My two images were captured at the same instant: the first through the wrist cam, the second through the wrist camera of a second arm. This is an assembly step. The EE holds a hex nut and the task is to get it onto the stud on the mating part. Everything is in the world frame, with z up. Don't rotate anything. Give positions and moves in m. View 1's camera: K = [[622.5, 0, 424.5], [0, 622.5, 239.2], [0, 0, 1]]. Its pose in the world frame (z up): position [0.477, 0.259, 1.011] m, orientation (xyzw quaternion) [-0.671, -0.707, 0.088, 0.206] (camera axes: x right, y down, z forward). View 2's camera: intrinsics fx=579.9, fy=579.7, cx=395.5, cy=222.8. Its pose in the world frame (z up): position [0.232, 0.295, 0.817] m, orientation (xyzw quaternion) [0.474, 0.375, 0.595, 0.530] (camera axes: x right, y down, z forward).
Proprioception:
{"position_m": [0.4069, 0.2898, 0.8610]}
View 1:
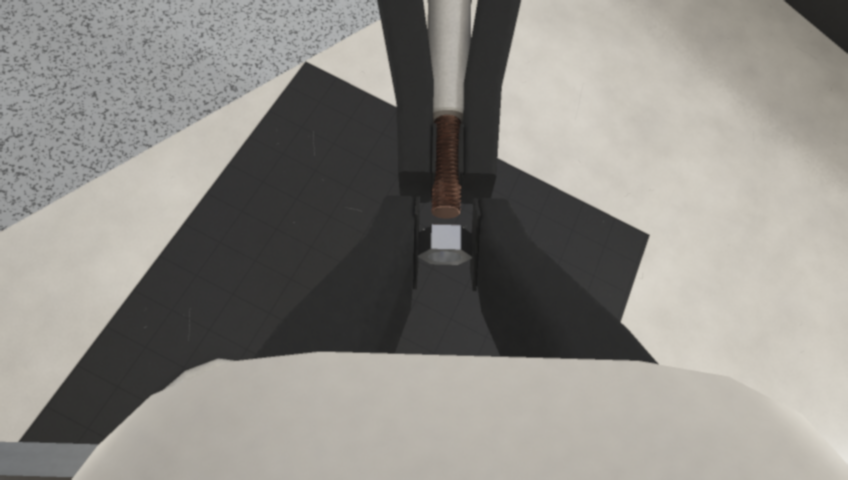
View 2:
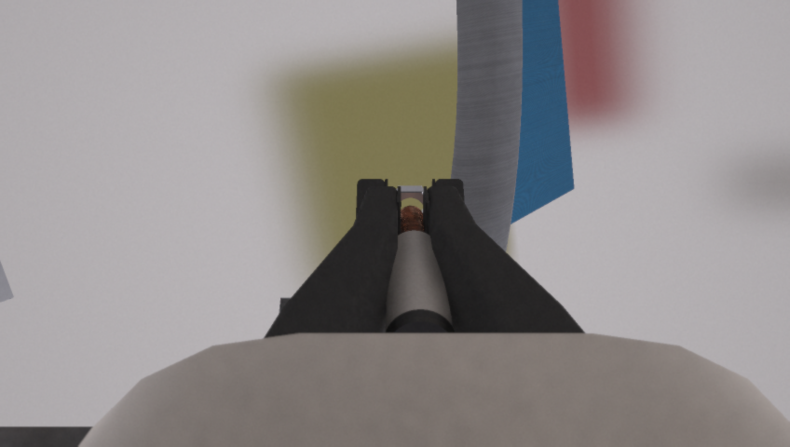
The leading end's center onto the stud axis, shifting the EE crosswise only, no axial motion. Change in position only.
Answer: [0.0000, 0.0000, 0.0000]
